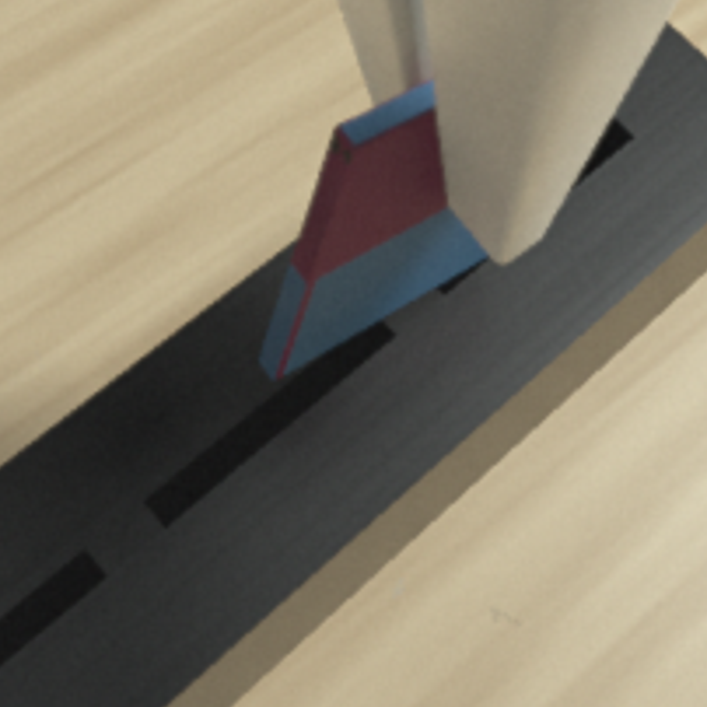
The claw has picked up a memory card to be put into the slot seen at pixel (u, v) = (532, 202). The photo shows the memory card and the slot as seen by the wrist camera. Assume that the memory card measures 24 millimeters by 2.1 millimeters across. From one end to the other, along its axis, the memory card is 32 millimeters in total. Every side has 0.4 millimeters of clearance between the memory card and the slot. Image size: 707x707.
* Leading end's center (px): (384, 303)
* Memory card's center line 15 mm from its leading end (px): (427, 205)
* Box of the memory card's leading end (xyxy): [258, 232, 498, 382]
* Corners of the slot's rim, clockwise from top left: (421, 272), (613, 116), (635, 137), (444, 296)
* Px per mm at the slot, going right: 11.0
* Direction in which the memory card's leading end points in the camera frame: [-0.25, 0.57, 0.78]
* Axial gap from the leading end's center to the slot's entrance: 5.4 mm
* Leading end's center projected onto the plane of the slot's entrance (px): (379, 327)
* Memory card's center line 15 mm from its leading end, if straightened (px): (399, 227)
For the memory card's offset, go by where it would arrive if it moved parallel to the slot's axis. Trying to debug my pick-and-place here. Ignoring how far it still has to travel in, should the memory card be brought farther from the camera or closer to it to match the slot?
Farther
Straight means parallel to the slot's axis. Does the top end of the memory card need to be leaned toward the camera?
Yes
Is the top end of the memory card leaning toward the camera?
No
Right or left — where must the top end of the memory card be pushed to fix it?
It must be pushed to the left.
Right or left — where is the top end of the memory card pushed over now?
It is pushed over to the right.
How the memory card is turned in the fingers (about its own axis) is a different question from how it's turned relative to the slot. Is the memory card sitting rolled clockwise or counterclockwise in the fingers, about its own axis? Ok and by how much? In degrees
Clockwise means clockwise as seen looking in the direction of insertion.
0°
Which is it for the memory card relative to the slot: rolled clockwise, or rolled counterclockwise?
Clockwise
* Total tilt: 11°
